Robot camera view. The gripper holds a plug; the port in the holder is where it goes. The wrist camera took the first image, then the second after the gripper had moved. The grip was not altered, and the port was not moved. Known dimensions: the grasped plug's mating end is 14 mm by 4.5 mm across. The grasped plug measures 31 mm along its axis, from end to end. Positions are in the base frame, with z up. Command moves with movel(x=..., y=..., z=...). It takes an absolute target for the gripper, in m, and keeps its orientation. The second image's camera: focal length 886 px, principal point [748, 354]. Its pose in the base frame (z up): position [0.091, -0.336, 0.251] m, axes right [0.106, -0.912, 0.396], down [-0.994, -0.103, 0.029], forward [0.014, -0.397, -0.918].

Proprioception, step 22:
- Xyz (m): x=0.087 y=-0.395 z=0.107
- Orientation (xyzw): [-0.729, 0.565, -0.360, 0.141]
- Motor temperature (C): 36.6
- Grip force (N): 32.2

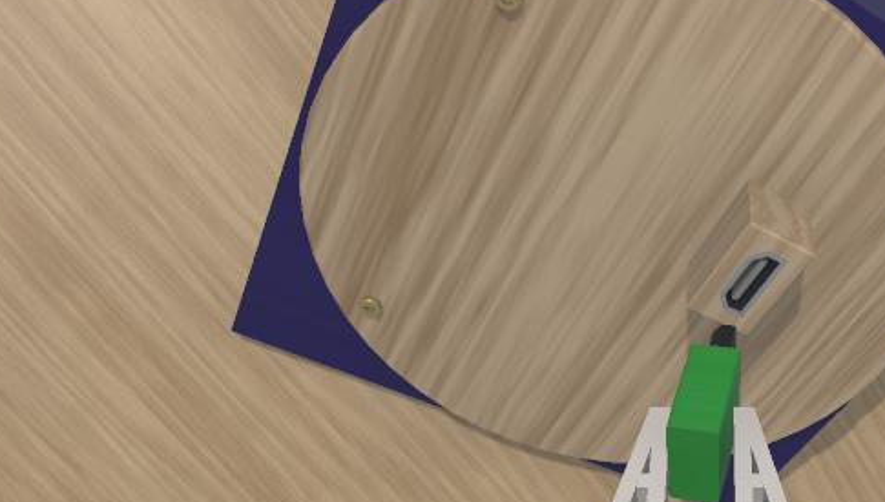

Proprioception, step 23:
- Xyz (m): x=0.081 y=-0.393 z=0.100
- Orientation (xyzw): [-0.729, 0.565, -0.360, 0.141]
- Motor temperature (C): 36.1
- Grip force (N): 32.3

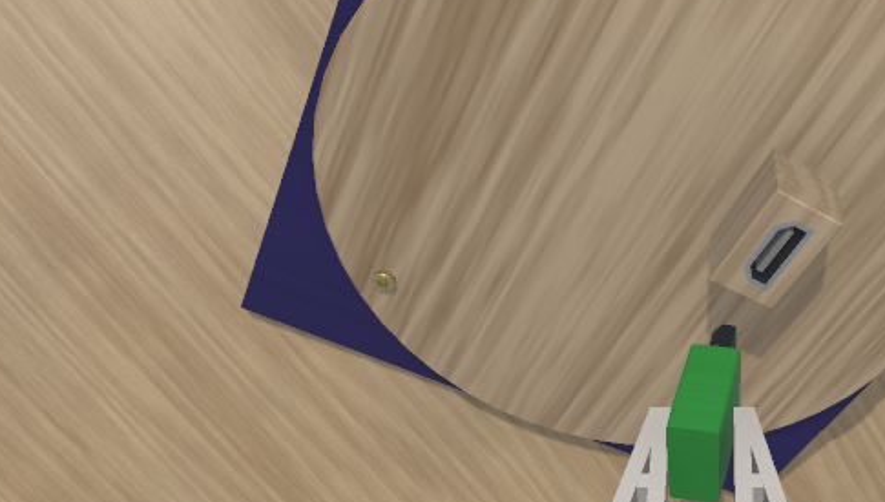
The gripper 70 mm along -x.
movel(x=0.011, y=-0.393, z=0.100)
